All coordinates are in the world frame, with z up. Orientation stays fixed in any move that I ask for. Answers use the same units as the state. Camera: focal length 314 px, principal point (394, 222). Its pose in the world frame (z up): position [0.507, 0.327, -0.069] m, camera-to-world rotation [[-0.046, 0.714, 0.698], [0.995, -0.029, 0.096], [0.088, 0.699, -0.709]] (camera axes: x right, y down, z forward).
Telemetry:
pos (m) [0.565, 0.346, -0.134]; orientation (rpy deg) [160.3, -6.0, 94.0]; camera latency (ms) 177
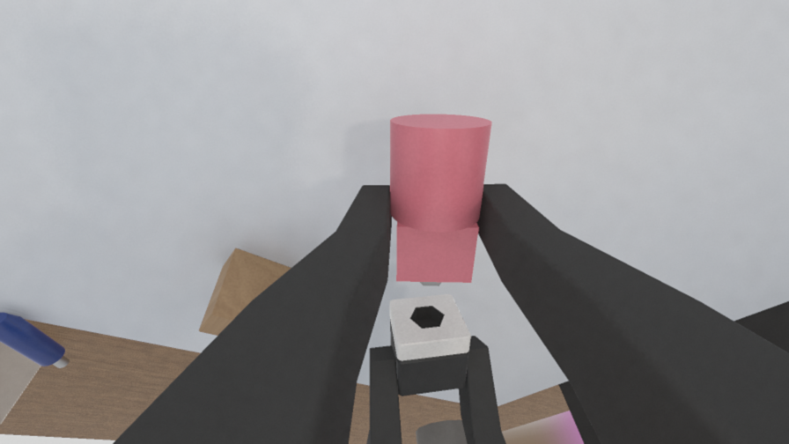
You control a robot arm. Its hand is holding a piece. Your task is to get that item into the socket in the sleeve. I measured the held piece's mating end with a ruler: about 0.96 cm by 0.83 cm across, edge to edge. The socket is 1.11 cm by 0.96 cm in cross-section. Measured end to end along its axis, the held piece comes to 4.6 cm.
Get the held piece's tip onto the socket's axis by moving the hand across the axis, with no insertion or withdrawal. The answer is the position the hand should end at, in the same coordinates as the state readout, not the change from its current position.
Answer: [0.566, 0.346, -0.136]
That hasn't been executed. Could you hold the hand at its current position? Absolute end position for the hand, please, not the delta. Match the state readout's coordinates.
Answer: [0.565, 0.346, -0.134]
